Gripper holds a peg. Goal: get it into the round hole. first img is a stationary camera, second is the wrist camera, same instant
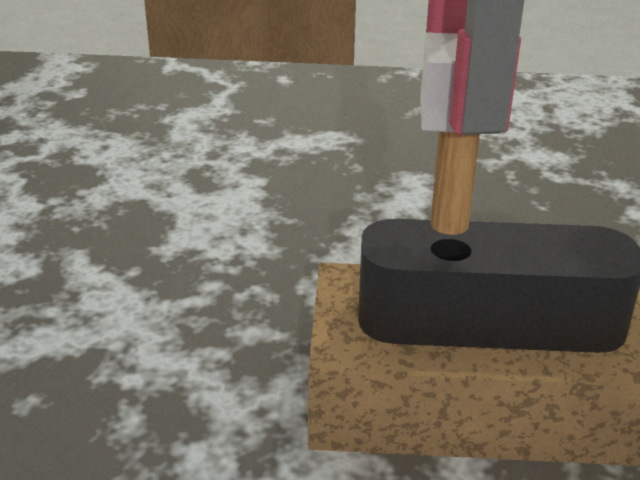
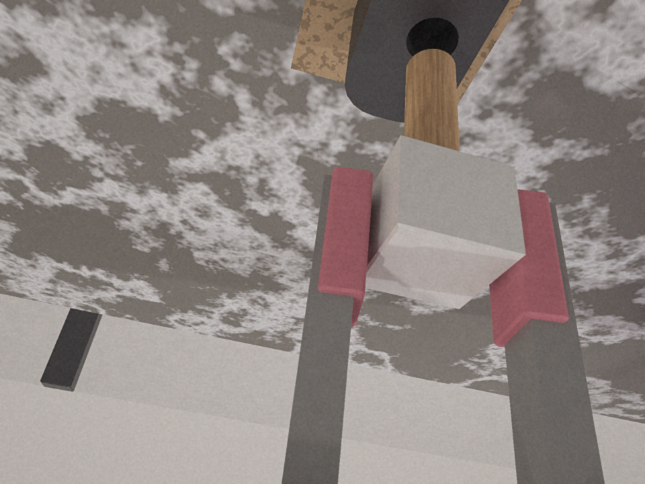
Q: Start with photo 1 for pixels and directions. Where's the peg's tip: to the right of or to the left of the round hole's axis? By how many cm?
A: 0.14 cm left

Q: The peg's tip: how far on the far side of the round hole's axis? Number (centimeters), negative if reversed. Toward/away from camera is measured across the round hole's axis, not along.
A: -0.03

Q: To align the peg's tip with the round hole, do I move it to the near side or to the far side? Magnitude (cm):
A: 0.03 cm to the far side
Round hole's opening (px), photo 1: [451, 249]
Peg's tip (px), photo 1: [449, 224]
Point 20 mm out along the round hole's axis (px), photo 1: [457, 195]
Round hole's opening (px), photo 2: [432, 41]
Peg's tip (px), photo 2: [430, 69]
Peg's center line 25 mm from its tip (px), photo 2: [431, 143]
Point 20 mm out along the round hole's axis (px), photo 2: [432, 93]
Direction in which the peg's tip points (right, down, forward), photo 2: [0.11, -0.83, 0.54]
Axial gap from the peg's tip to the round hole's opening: 0.96 cm
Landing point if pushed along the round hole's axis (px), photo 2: [430, 45]
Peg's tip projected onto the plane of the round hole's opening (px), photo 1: [446, 249]
